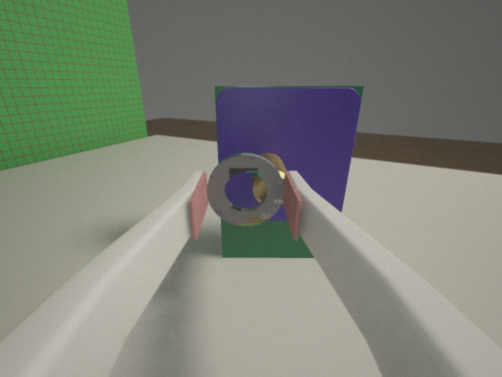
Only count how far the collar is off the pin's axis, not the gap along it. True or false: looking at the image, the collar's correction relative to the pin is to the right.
True
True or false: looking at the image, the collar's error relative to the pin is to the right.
False
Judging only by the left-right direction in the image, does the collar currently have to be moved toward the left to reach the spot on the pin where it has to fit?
No
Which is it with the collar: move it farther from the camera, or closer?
Move it farther from the camera, 2.5 mm.
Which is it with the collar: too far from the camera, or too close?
Too close to the camera, 2.5 mm.
